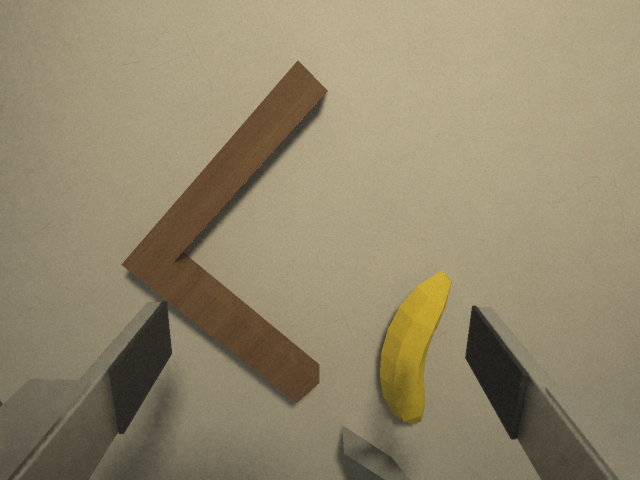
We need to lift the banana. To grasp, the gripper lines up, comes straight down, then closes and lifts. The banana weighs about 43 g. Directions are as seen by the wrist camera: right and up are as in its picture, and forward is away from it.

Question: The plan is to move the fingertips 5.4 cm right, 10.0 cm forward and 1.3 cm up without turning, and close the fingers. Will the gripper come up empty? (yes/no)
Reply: yes

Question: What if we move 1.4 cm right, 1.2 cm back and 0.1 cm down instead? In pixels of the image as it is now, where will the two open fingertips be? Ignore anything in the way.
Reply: (197, 336) and (519, 341)

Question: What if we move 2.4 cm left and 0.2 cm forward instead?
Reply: (108, 327) and (402, 331)

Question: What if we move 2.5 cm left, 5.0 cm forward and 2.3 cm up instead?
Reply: (154, 259) and (381, 263)
